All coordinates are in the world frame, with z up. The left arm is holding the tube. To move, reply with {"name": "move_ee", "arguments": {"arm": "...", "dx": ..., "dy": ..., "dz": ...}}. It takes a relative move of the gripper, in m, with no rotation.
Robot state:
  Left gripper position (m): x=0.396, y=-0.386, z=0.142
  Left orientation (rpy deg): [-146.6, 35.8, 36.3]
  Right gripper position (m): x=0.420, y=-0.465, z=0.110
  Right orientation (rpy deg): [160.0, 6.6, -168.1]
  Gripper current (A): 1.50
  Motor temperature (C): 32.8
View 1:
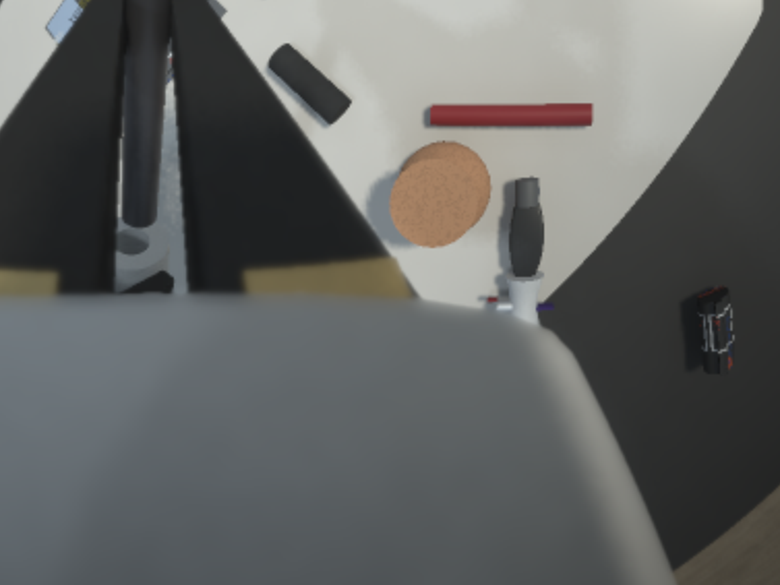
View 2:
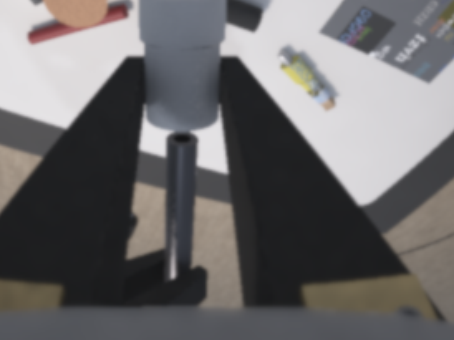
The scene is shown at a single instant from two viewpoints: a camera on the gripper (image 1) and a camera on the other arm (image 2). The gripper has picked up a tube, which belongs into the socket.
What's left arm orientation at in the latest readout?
[-146.6, 35.8, 36.3]

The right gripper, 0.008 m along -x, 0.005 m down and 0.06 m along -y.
{"name": "move_ee", "arguments": {"arm": "right", "dx": -0.008, "dy": -0.060, "dz": -0.005}}
